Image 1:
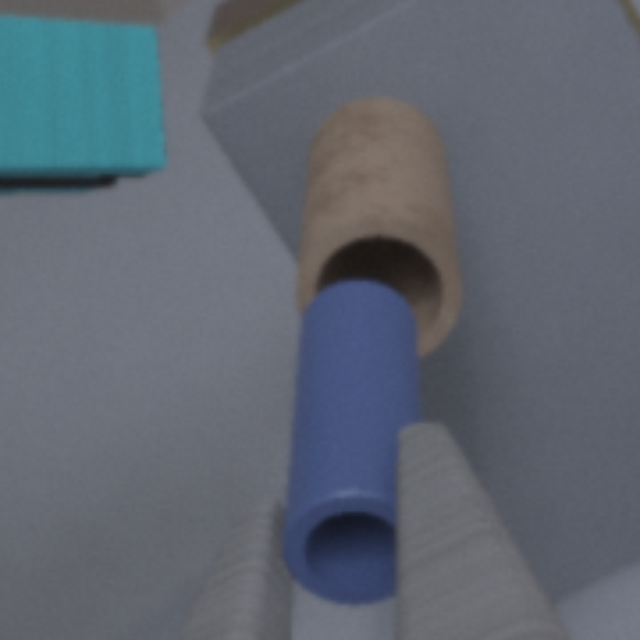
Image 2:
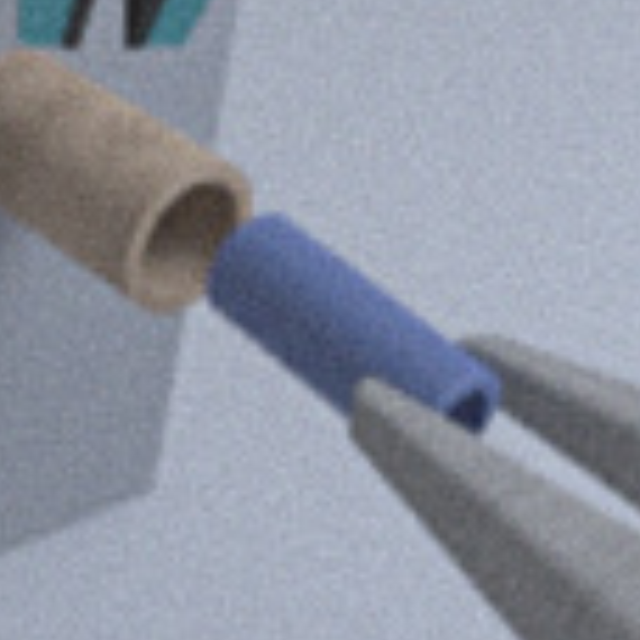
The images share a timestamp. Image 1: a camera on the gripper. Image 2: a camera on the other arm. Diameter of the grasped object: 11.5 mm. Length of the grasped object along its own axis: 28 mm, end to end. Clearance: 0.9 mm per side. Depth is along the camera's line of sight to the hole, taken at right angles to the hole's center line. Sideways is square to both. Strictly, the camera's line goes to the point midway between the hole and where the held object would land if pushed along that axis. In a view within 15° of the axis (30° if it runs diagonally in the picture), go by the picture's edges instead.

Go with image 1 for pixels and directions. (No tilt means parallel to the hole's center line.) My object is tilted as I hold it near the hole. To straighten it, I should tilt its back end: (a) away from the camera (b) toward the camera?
b
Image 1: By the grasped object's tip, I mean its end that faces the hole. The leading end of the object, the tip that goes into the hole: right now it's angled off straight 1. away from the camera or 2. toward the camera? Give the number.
2
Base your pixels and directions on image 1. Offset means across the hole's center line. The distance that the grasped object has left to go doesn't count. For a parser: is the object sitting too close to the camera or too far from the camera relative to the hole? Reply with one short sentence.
It is too close to the camera.
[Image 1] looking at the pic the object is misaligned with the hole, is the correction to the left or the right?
to the right
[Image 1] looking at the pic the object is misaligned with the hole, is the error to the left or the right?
to the left
